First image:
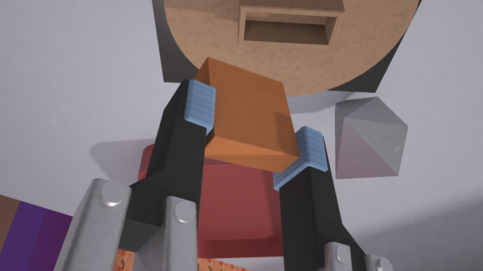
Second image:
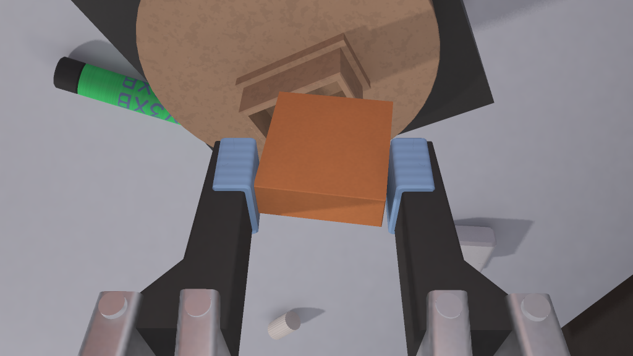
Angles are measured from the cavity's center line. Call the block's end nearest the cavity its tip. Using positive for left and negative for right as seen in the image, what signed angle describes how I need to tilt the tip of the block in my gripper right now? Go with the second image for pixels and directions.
6°
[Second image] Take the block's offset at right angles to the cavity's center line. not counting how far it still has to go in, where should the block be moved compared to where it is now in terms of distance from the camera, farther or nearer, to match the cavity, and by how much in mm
farther, 16.3 mm
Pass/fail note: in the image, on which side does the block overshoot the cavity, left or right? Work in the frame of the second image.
Right
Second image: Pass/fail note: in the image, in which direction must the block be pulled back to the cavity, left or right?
Left
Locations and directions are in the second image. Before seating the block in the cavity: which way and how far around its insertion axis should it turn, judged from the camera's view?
counterclockwise 27°
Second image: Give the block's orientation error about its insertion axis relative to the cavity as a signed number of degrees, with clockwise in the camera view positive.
27°
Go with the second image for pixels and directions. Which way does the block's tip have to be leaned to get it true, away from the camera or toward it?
Away
